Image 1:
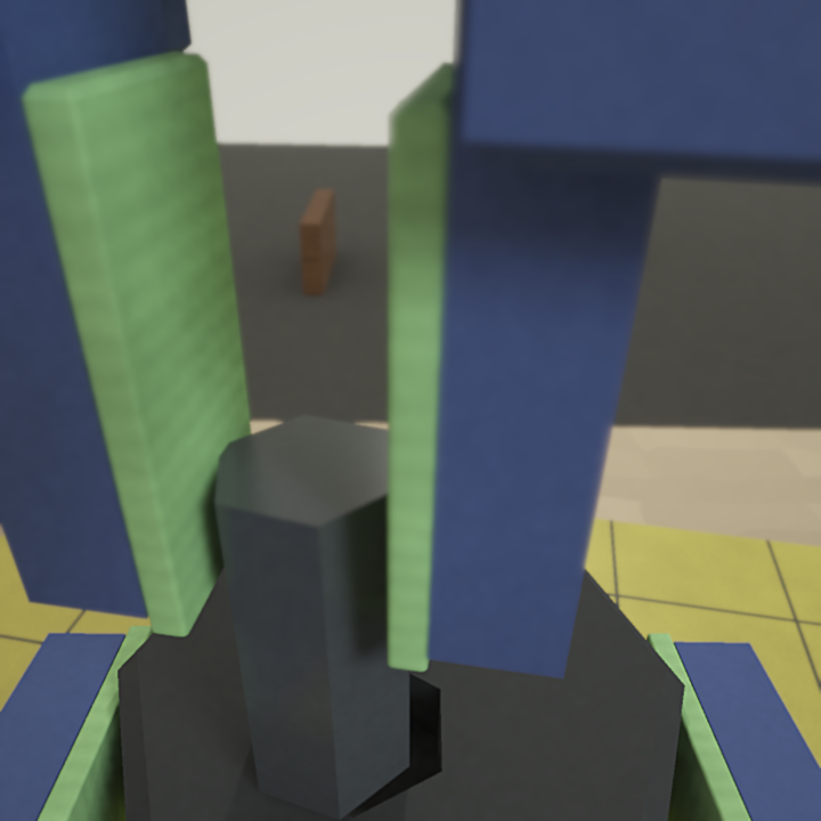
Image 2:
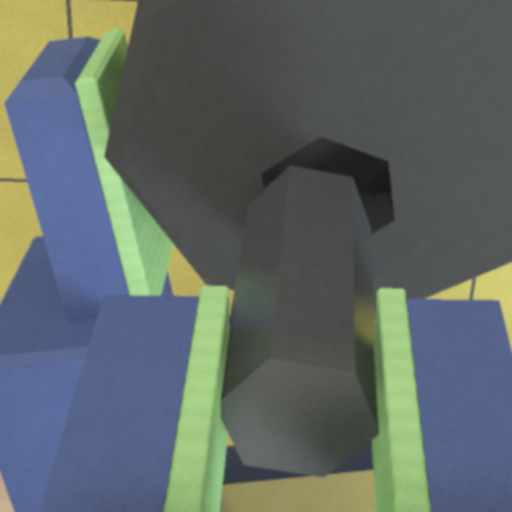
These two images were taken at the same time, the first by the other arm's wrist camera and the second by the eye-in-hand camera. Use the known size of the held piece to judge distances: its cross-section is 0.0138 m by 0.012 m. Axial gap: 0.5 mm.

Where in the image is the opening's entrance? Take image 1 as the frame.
[361, 725]
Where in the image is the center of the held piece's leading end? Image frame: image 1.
[331, 741]
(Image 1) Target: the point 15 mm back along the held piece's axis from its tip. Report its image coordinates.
[321, 607]
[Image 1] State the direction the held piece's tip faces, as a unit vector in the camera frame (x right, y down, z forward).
[0.00, 0.88, 0.47]
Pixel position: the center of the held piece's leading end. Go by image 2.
[310, 216]
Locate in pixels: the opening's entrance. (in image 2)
[328, 197]
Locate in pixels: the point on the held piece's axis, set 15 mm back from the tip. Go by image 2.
[304, 311]
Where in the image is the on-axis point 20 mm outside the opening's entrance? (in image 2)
[330, 336]
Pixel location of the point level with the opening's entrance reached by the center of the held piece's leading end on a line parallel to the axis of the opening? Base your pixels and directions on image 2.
[310, 213]
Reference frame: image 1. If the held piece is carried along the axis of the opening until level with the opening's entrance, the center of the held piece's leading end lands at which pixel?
[331, 745]
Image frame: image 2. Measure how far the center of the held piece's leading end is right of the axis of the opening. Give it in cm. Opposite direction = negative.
-0.21
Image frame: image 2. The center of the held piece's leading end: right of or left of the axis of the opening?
left
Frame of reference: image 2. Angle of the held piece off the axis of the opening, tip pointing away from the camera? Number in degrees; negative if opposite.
3
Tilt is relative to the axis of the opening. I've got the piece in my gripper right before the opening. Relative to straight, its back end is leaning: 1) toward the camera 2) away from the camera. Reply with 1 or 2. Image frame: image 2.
1
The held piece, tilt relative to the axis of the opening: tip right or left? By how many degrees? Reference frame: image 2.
1° right
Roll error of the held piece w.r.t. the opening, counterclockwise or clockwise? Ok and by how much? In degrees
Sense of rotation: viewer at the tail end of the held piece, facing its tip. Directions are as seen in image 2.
12° counterclockwise
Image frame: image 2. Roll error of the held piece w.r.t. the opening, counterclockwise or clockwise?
counterclockwise
